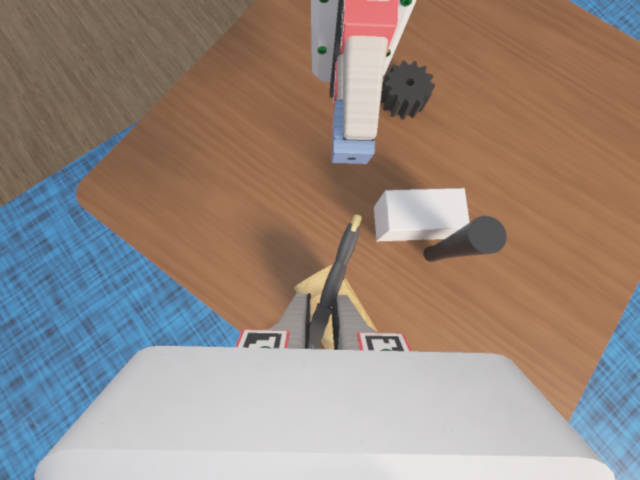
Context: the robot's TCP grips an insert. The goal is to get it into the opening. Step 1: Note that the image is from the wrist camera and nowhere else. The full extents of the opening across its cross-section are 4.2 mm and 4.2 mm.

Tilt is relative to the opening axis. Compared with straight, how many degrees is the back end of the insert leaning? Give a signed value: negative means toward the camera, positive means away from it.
-2°

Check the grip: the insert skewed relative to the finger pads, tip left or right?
Right

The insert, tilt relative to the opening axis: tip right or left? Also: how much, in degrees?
18° right

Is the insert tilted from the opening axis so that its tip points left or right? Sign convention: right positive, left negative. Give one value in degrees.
18

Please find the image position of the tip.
x=358, y=215

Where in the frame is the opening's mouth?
x=351, y=158

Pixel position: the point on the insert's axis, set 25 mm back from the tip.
x=339, y=266

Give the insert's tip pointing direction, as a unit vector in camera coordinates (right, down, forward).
[0.34, -0.94, 0.00]

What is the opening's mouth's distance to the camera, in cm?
14.3 cm

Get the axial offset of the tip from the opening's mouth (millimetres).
26.8

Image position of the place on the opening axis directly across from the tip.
x=349, y=215
